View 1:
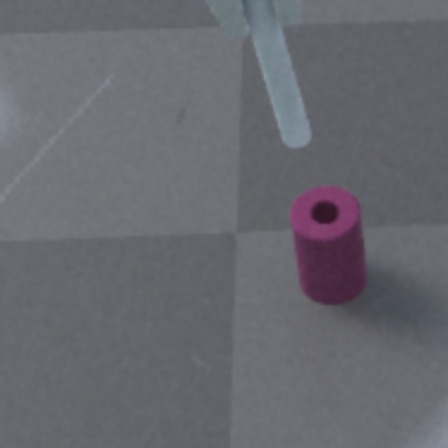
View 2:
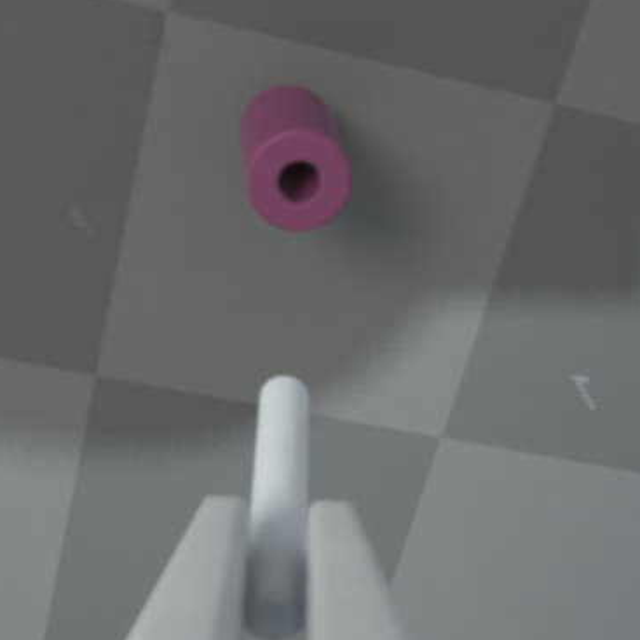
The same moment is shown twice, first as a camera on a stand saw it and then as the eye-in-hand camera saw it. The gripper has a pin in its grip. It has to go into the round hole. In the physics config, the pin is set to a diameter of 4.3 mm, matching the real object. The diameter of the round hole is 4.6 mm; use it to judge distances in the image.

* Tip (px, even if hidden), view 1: [297, 139]
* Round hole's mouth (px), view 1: [325, 212]
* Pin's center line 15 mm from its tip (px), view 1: [278, 73]
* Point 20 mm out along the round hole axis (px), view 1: [315, 133]
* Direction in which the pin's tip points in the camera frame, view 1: [0.07, 0.57, 0.82]
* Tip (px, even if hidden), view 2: [284, 395]
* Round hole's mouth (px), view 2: [299, 182]
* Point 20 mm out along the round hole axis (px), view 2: [318, 253]
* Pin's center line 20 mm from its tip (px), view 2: [278, 512]
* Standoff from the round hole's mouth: 30.6 mm
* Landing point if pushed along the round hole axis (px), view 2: [263, 264]
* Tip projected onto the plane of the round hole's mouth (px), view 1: [314, 261]
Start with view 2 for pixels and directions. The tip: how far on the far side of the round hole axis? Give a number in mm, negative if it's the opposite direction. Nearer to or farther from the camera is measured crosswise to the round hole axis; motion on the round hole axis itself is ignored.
+8.3
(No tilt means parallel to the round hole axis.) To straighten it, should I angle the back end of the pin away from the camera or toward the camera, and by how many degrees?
Away from the camera, 2 degrees
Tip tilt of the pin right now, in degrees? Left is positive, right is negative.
-5°
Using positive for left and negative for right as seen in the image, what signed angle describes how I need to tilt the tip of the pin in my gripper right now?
5°
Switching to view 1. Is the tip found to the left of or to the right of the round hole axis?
Left
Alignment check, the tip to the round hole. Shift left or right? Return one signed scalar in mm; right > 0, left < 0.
+2.7
